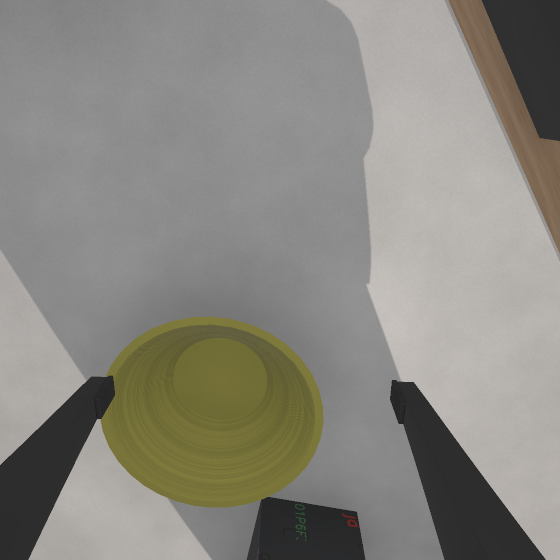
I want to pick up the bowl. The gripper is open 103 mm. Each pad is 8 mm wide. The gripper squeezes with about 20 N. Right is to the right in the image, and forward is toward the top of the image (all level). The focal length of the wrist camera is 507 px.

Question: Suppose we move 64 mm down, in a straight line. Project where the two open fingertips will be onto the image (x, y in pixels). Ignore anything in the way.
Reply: [155, 315] and [364, 319]

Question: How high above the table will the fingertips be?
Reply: -9 mm

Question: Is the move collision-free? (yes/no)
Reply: no

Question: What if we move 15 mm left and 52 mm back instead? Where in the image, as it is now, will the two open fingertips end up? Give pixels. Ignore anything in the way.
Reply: [91, 496] and [344, 500]

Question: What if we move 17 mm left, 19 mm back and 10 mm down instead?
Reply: [84, 413] and [339, 417]
